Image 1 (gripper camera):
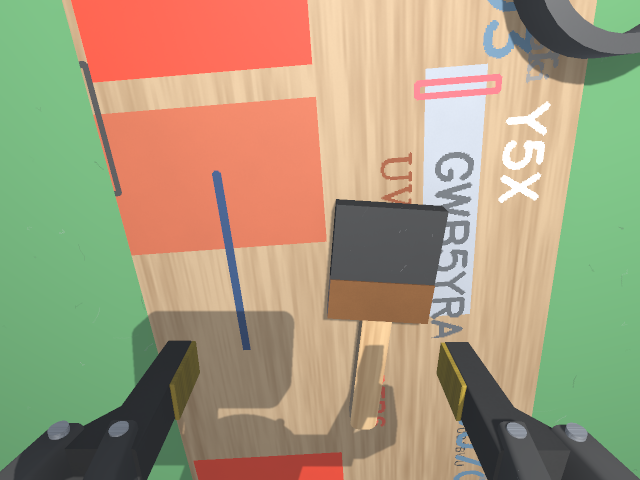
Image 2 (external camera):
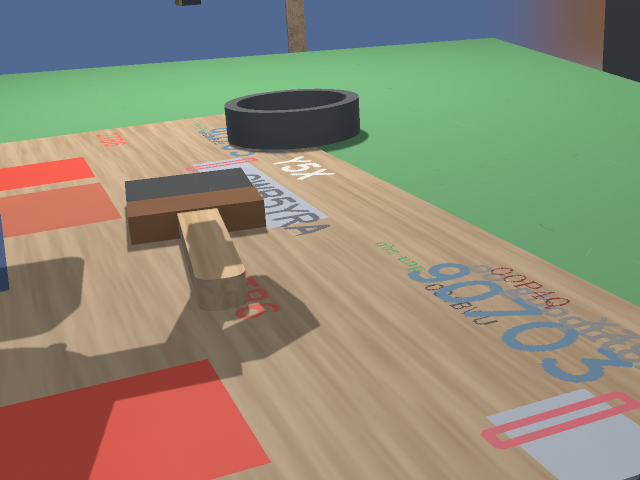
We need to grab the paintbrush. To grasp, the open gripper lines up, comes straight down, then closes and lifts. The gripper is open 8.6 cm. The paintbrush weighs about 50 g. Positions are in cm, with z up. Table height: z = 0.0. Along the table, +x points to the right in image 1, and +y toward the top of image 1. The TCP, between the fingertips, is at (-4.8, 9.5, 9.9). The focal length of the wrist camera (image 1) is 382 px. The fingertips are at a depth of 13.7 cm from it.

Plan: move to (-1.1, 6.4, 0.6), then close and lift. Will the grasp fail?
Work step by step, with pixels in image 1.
Open fingertips: (309, 302) and (449, 302)
Their height above the table: 0.6 cm
Way in: clear.
The fingers overlap it by 0.7 cm from their tips.
Width at the pads: 6.1 cm
Once gripped, the pads press on it head-on.
Weight: about 50 g
Center of mass: (377, 301), 0.1 cm horizontally from the middle of where it's gripped
The pads can hold that.
Answer: No

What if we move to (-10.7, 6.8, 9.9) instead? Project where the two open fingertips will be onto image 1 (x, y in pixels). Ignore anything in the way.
(53, 416) and (277, 417)

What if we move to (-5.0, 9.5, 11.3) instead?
(180, 383) and (445, 385)
